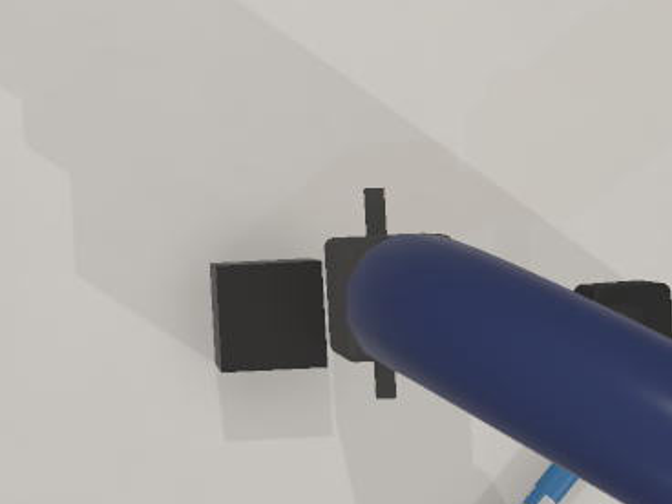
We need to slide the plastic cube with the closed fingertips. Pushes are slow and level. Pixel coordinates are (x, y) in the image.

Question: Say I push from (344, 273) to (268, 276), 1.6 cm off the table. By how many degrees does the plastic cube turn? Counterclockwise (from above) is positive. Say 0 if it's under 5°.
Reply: 24
